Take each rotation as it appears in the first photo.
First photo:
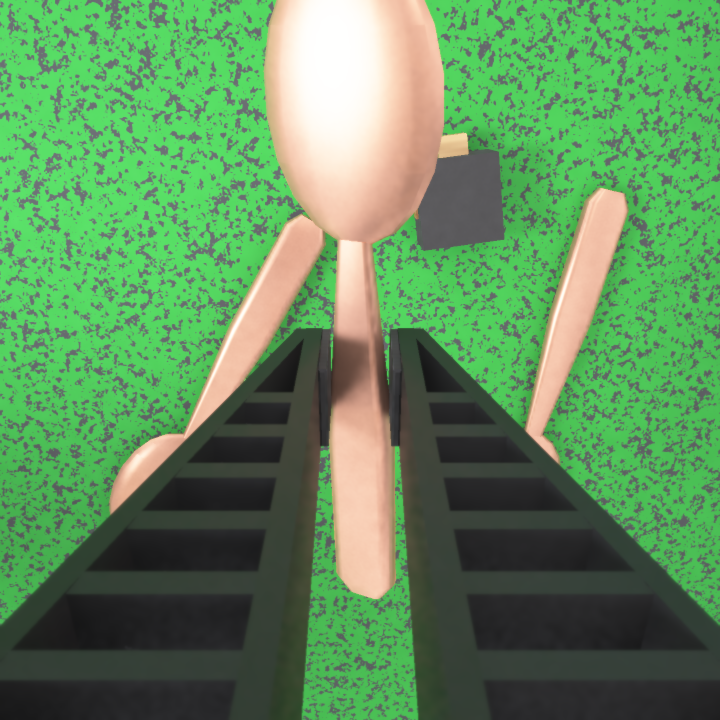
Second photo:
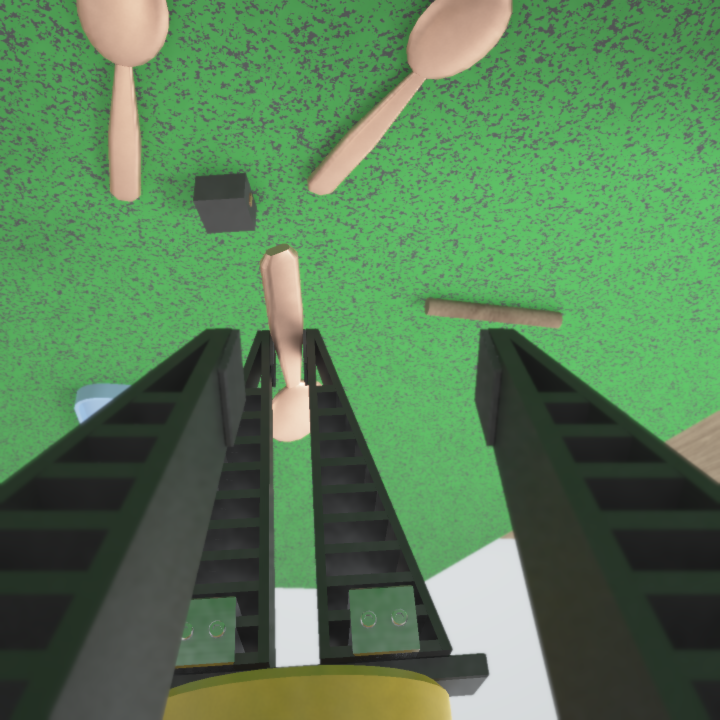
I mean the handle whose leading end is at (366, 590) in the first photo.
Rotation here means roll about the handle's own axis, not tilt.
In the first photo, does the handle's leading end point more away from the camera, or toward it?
away
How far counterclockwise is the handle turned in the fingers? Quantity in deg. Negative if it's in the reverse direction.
-24.4
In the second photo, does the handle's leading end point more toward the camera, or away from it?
toward
